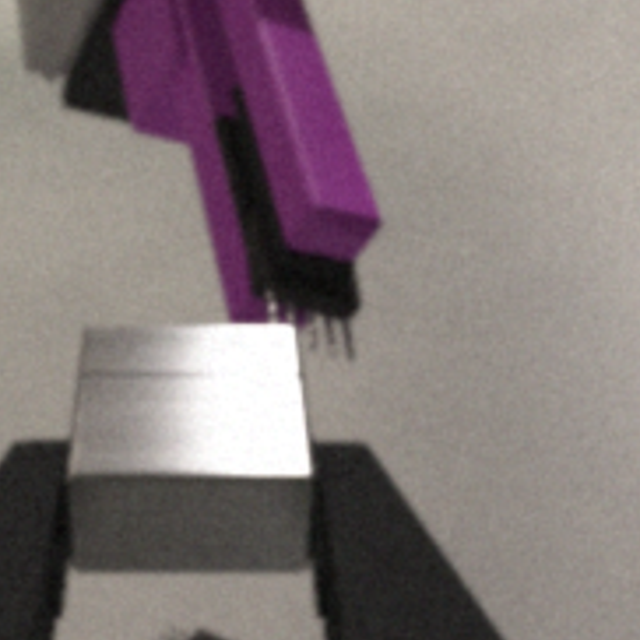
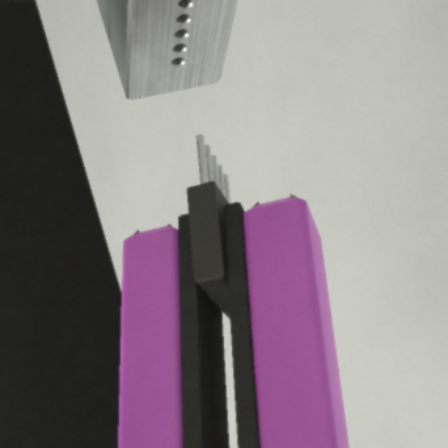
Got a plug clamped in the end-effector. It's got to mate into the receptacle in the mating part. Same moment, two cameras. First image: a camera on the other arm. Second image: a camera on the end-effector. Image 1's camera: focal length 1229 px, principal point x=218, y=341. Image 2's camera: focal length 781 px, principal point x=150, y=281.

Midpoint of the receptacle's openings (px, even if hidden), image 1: x=191, y=373
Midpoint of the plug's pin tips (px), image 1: x=314, y=349
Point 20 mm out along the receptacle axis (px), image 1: x=191, y=275
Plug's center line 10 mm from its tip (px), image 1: x=305, y=288
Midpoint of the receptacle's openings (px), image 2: x=181, y=34
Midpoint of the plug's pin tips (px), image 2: x=212, y=157
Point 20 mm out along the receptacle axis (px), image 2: x=232, y=182
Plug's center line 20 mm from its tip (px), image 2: x=227, y=298
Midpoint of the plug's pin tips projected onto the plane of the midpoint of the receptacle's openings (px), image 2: x=194, y=102
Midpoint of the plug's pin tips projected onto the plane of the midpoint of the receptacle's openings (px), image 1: x=320, y=395
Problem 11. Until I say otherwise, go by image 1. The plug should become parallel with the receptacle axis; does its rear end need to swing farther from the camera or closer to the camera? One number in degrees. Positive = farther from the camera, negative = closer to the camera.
12
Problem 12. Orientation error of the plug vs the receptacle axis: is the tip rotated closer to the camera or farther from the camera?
Farther
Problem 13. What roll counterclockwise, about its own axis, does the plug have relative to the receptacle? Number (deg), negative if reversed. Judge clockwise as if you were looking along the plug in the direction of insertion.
25
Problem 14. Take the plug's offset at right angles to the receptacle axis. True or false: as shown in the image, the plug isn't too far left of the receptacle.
True
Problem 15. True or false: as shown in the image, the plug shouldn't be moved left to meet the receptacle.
False
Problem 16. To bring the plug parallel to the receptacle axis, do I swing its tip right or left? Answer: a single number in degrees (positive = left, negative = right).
2
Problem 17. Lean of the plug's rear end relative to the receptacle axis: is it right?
No
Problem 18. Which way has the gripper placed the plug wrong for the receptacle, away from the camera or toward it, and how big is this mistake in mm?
Away from the camera, 4.3 mm.
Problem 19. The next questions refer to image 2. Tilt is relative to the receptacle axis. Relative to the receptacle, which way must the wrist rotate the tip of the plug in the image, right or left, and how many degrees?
Left, 11 degrees
